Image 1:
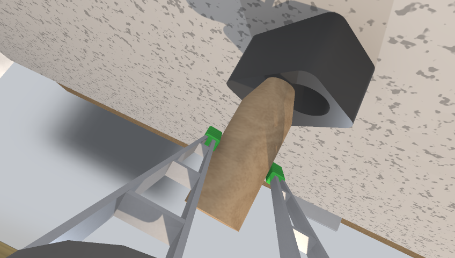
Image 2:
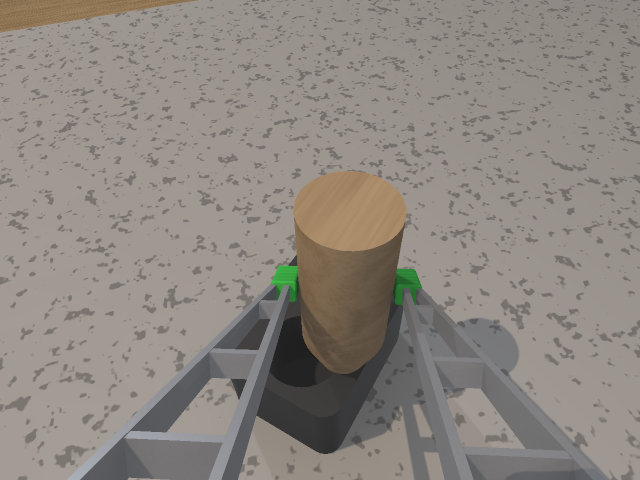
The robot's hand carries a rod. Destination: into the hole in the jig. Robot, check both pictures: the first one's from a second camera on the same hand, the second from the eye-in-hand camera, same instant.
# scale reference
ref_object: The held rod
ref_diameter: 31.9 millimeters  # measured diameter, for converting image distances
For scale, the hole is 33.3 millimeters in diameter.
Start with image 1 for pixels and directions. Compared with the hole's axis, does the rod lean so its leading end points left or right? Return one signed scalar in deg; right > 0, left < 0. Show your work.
Leading end at (279, 87)
50 mm back along its center line: (241, 159)
If it were straight, that would be at (243, 160)
The difference has a component of 1.7 px left
At about 1.83 px/mm, that's 1.7 / 1.83 = 0.9 mm
Its rear end leans asin(0.9 / 50) = 1° that way, so its leading end points right
So: 1
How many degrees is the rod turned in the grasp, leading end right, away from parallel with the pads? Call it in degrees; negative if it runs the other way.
1
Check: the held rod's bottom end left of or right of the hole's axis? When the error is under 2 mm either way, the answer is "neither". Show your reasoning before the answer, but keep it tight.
Leading end at (279, 87), hole at (302, 100)
Gap along the axis ≈ 1.5 mm
Pushed straight in, it lands at (280, 85)
Its miss has a component of 26.2 px left
Scale that way ≈ 1.67 px/mm
Offset = 26.2 / 1.67 = 15.7 mm
So: Left
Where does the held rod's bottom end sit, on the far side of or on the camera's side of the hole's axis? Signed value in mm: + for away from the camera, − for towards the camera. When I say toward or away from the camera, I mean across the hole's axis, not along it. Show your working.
Image 1: leading end at (279, 87), hole at (302, 100)
Image 2: leading end at (342, 352), hole at (303, 349)
Let g be the gap along the axis, d the offset away from image 1's camera, and s the offset to the right in image 1
s ≈ -15.7 mm
In image 1 it looks -1.7 mm out along the axis: 0.88 g + 0.47 d + 0.02 s = -1.7
In image 2 it looks -3.2 mm out along the axis: 0.48 g + 0.87 d - 0.06 s = -3.2
Solving: g = 1.4 mm, d = -5.5 mm
So: -5.5
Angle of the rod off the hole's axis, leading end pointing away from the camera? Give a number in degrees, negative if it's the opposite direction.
0
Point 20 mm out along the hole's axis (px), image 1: (289, 128)
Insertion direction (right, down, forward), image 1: [0.46, -0.84, 0.30]
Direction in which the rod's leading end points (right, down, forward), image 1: [0.47, -0.83, 0.30]
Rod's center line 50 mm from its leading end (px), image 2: (346, 279)
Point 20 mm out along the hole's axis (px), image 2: (300, 324)
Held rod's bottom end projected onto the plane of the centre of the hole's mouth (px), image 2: (342, 354)
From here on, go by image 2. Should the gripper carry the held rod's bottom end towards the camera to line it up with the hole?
No
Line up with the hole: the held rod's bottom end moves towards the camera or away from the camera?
Away
